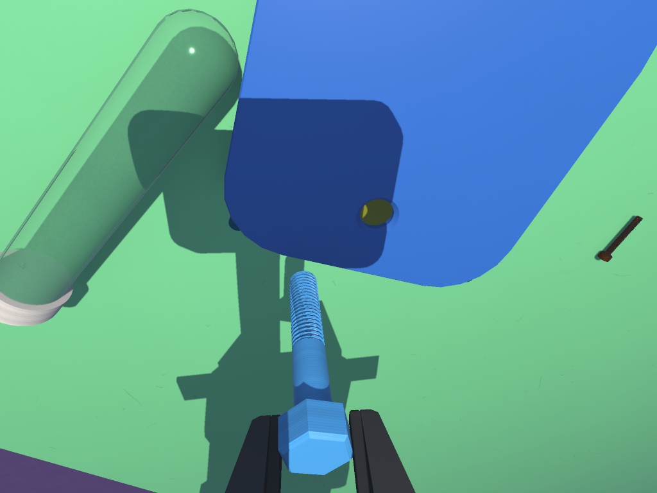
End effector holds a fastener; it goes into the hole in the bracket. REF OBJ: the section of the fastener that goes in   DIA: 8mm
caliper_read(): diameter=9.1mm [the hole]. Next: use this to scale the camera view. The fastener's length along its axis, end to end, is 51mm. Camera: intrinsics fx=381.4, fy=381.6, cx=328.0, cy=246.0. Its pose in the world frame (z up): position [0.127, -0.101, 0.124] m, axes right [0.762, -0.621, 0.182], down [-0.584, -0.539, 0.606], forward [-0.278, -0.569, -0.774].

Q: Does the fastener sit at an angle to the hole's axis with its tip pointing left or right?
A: left
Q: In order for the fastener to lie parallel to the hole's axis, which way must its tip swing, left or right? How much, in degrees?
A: 2.9° right
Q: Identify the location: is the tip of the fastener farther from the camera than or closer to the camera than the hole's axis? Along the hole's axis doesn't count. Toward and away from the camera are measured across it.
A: farther
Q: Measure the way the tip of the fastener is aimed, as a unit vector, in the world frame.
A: [0.00, -0.12, -0.99]
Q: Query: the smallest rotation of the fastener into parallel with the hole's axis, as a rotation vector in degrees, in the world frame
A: [1, -4, 0]
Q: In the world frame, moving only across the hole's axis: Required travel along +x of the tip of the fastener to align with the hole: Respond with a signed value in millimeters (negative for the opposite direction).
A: 29
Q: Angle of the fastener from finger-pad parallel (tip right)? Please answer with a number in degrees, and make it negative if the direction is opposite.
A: -2.6
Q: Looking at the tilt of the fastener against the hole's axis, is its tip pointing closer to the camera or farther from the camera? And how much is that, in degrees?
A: 2.8° farther
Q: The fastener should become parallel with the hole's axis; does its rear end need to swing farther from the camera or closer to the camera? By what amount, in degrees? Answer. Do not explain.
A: 2.8° farther
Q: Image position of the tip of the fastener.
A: [303, 281]
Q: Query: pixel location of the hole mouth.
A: [377, 216]
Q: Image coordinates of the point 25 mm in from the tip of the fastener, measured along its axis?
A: [308, 345]
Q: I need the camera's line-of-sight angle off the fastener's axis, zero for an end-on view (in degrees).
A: 37.7
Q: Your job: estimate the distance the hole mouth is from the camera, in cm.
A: 10.2 cm
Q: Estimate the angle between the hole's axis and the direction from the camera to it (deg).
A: 33.1
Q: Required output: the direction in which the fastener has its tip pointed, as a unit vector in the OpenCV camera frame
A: [-0.11, -0.54, 0.84]
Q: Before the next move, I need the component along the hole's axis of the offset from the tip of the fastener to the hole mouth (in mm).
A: 1
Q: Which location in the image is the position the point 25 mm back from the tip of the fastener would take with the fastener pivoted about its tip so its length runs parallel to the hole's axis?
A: [303, 350]
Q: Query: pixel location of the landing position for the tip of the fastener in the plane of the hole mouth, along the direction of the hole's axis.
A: [303, 278]
